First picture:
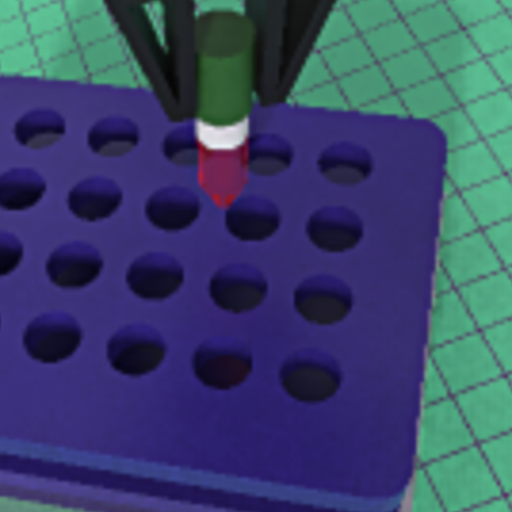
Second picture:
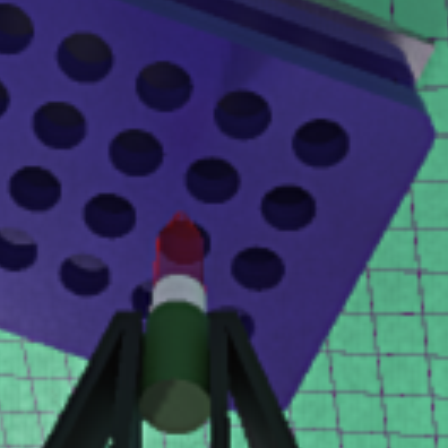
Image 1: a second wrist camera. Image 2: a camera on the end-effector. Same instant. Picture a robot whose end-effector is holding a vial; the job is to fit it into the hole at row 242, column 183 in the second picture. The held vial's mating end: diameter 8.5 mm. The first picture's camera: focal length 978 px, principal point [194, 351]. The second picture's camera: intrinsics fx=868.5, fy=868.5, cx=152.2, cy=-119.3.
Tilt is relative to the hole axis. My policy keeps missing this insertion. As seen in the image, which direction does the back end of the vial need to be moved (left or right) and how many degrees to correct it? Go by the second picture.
Left, 2 degrees
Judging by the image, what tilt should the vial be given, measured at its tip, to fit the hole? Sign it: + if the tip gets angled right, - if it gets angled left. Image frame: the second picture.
2°
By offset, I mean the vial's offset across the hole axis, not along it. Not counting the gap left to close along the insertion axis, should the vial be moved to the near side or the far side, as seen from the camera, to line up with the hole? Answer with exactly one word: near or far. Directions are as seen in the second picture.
far
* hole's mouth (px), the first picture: [238, 287]
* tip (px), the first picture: [223, 203]
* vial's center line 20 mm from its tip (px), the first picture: [222, 130]
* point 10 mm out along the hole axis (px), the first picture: [236, 257]
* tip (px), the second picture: [181, 216]
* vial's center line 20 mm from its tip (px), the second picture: [178, 296]
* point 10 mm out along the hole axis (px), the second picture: [181, 279]
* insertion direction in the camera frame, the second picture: [0.08, -0.30, 0.95]
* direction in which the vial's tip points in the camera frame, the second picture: [0.05, -0.29, 0.95]
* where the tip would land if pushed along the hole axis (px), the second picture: [183, 187]
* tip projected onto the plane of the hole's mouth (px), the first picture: [225, 230]
